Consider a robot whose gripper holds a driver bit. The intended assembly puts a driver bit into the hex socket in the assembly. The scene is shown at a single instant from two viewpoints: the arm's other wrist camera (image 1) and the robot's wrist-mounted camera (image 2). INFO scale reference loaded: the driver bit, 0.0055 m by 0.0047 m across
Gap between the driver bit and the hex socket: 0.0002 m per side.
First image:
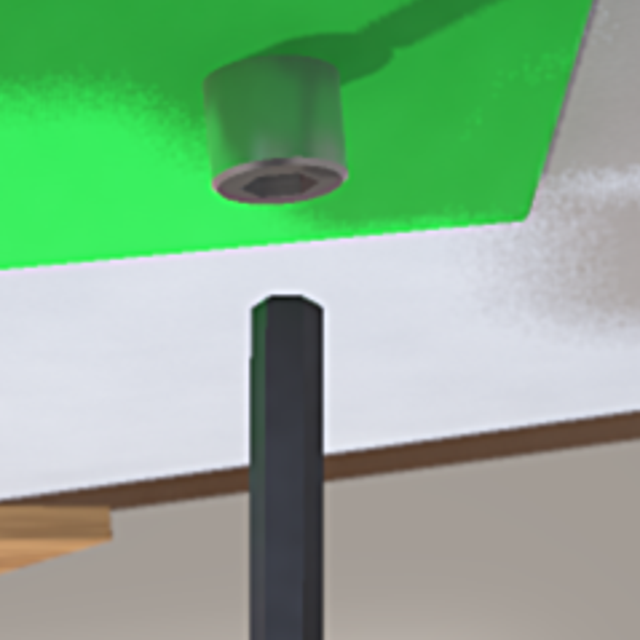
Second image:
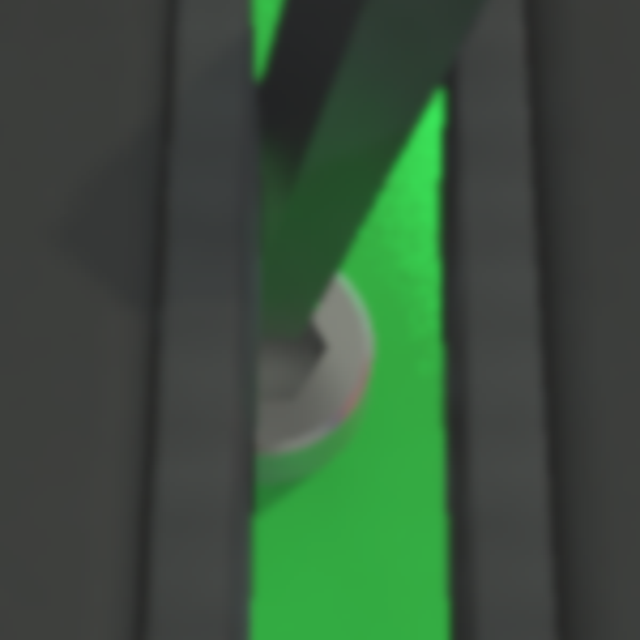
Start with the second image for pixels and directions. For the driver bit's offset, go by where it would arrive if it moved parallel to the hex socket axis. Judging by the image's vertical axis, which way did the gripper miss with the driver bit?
Up

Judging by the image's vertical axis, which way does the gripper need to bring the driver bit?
Down

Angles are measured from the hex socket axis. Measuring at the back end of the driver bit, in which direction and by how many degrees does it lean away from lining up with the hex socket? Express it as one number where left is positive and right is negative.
-5°

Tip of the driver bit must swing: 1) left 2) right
2

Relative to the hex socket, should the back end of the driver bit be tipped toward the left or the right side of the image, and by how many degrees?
Toward the left side, 5 degrees

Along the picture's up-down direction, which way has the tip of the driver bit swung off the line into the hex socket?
Upward

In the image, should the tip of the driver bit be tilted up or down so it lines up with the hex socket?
down
